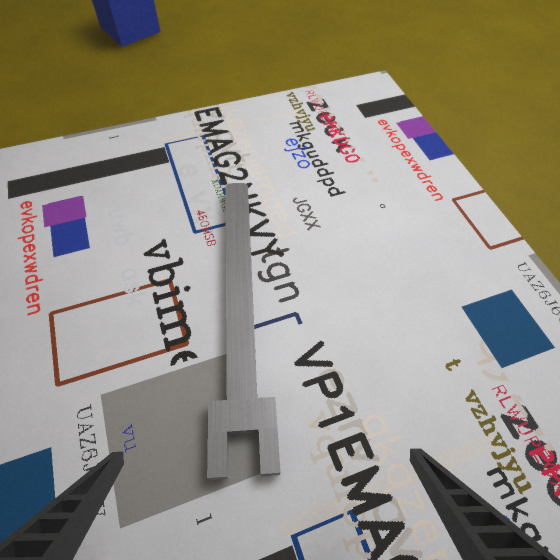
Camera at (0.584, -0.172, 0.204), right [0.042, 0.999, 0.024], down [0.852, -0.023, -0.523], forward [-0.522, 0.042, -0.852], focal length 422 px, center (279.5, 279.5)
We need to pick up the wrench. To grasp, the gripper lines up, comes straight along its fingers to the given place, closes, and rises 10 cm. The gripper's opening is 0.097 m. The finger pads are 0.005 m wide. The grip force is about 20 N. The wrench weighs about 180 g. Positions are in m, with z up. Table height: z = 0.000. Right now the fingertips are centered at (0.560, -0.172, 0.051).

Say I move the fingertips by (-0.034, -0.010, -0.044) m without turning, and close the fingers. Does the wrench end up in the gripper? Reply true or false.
true

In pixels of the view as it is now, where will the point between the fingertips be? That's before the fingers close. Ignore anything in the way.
(244, 395)

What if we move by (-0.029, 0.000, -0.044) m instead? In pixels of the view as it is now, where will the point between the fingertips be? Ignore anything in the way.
(266, 404)

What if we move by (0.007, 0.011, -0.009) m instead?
(300, 479)

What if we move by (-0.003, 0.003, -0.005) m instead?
(276, 448)

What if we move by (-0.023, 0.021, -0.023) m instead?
(316, 404)

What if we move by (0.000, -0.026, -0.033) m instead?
(204, 472)

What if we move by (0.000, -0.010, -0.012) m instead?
(239, 462)

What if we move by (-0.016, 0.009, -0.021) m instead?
(289, 421)
